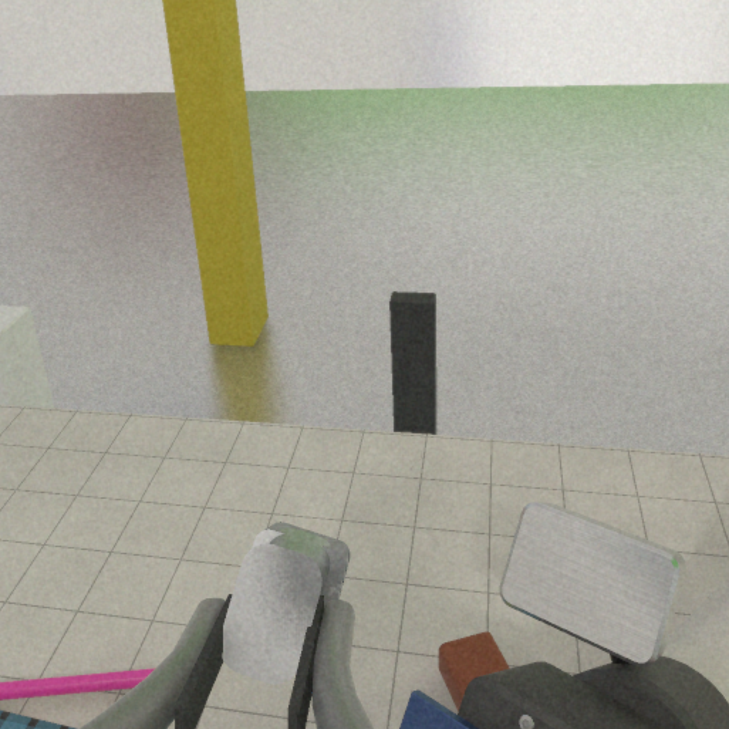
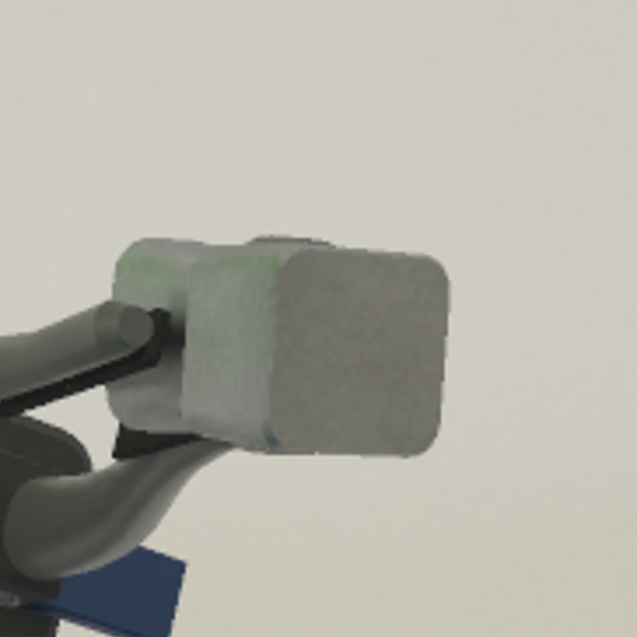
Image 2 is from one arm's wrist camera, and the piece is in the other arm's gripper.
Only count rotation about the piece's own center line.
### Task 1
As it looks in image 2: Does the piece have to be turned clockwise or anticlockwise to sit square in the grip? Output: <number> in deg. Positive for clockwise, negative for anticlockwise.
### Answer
+17
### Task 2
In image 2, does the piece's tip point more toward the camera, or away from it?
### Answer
toward
